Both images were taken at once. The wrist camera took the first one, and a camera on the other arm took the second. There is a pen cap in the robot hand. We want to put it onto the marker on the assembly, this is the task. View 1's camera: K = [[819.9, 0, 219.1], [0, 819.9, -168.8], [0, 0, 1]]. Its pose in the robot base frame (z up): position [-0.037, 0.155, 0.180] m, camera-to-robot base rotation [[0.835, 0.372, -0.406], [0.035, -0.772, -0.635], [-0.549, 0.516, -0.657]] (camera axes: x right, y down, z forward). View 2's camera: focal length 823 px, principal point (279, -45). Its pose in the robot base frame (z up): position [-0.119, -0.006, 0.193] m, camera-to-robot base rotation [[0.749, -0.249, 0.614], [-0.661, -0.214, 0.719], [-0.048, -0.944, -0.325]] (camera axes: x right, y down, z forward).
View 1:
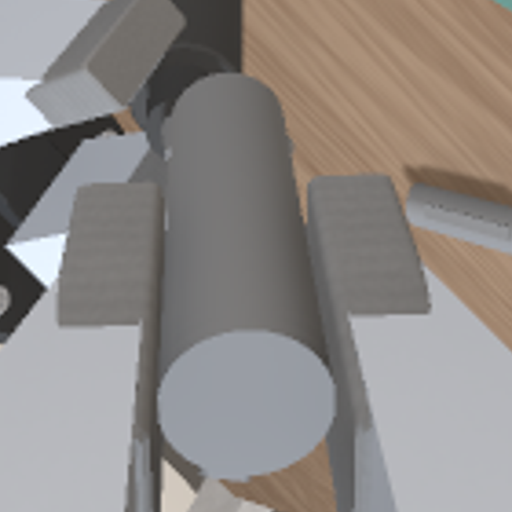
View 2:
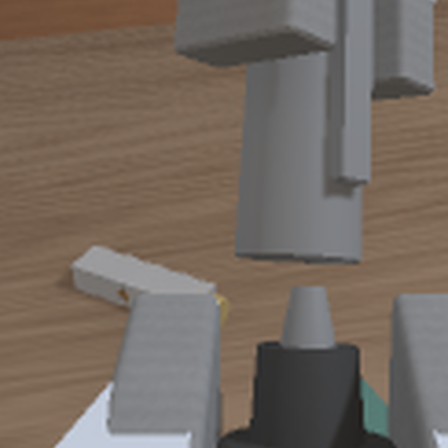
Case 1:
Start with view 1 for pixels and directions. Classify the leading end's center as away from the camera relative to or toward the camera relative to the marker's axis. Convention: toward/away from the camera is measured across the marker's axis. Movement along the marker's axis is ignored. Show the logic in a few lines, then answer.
View 1: leading end at (227, 122), marker at (178, 155)
View 2: leading end at (297, 260), marker at (308, 286)
Let g be the gap along the axis, d the offset away from view 1's camera, and s the offset to the right in view 1
s ≈ 6.3 mm
In view 1 it looks -4.7 mm out along the axis: 0.58 g + 0.82 d - 0.04 s = -4.7
In view 2 it looks 2.8 mm out along the axis: 1.0 g - 0.02 d + 0.02 s = 2.8
Solving: g = 2.5 mm, d = -7.2 mm
Answer: Toward
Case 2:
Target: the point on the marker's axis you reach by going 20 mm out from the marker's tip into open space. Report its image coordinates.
(165, 262)
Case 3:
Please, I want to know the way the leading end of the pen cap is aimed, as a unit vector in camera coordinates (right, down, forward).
[-0.03, -0.23, 0.97]
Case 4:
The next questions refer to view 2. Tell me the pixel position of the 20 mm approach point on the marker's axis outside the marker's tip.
(309, 99)
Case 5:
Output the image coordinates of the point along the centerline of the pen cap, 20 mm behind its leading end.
(303, 94)
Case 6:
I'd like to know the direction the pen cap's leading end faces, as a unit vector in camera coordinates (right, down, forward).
[-0.05, 0.92, -0.39]
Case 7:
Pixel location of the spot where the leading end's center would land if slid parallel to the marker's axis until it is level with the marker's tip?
(297, 283)
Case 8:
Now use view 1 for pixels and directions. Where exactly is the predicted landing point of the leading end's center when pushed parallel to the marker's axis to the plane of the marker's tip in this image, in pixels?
(227, 111)
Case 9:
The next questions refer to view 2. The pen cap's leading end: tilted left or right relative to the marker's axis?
Left
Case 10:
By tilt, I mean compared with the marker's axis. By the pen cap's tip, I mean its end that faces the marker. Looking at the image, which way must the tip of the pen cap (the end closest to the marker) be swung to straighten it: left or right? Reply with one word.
right
